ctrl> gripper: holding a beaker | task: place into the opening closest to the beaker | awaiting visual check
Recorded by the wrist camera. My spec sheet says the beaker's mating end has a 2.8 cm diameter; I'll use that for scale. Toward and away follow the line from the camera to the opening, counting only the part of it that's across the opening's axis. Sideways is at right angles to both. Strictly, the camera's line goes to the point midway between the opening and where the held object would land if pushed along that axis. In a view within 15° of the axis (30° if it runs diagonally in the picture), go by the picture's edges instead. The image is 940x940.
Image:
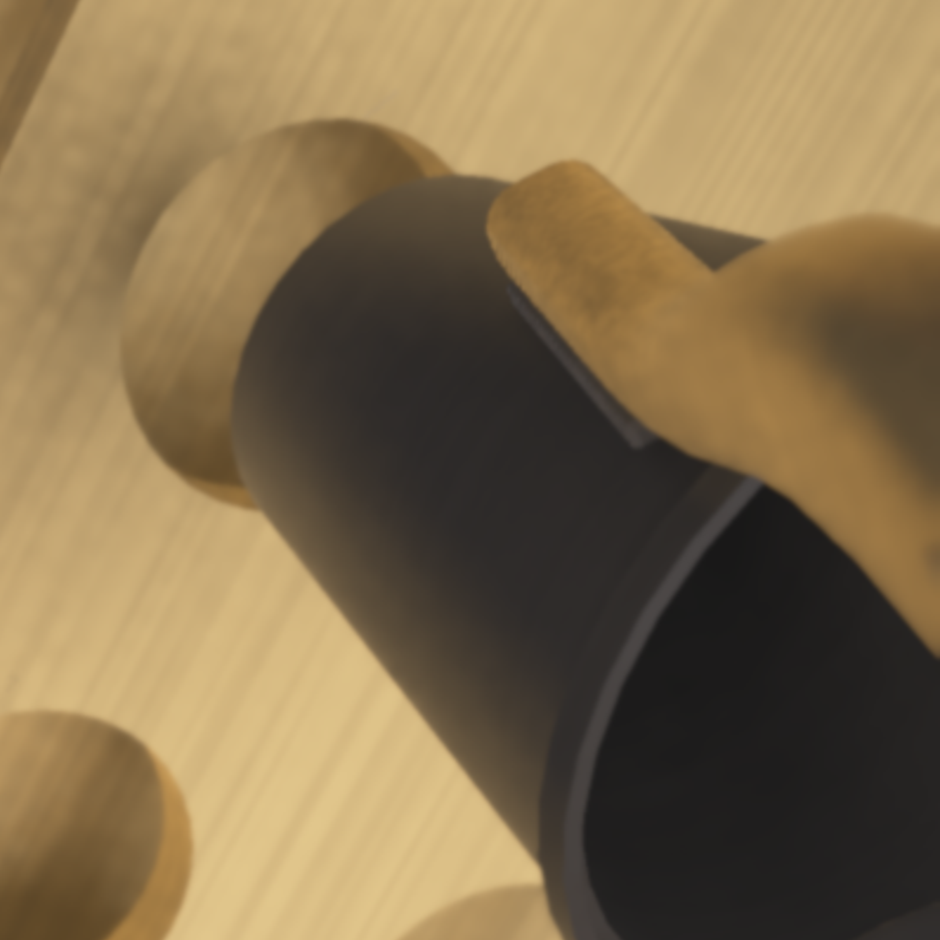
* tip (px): [411, 372]
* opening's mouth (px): [310, 322]
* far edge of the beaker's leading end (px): [542, 441]
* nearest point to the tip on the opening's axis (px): [437, 390]
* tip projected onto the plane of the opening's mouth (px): [287, 305]
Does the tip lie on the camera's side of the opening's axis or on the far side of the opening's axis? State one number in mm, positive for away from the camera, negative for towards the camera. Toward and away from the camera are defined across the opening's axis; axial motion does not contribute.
-3
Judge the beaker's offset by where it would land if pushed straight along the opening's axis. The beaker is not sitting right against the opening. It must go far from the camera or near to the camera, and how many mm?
Far from the camera, by 3 mm.
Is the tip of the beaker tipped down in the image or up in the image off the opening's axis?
up
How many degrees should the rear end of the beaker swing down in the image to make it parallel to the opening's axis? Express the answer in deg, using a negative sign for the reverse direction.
-2.8
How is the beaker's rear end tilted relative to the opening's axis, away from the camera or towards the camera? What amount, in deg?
away, 8.6 deg
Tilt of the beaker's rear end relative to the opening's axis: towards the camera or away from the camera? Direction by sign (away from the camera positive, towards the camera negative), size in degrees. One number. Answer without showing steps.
8.6
